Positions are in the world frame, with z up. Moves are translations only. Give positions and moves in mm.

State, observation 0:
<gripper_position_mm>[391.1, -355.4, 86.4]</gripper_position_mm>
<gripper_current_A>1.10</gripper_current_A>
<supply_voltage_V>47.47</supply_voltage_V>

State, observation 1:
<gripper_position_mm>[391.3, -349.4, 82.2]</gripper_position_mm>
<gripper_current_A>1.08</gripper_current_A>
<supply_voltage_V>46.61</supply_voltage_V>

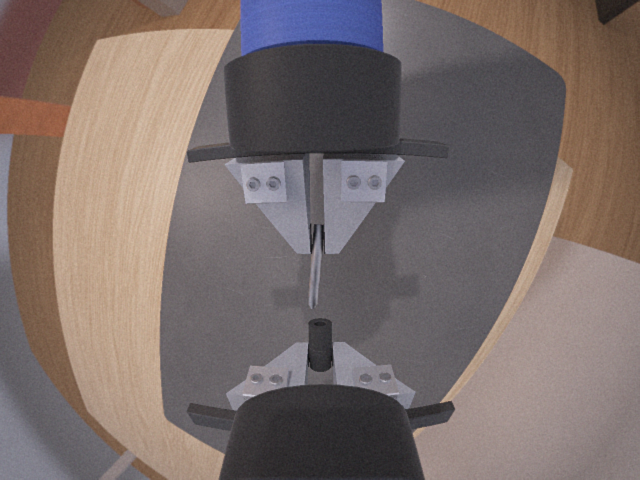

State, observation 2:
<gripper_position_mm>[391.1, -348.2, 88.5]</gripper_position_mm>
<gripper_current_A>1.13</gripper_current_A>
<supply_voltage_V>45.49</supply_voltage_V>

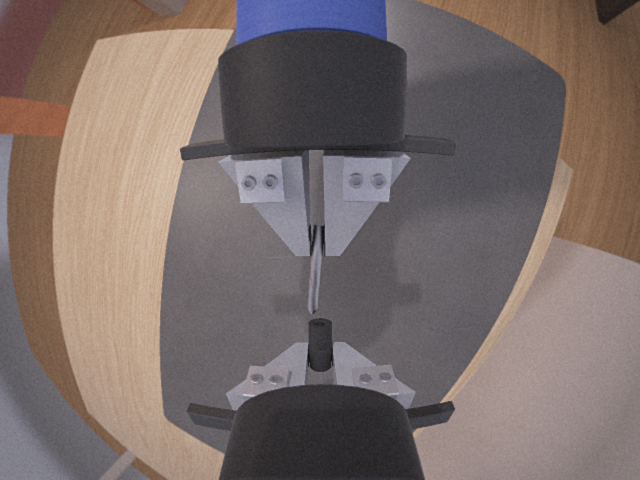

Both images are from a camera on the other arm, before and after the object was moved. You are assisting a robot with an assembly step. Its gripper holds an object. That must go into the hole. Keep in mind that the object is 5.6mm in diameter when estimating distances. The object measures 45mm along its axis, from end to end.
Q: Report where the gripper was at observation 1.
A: [391.3, -349.4, 82.2]

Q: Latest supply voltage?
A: 45.49 V
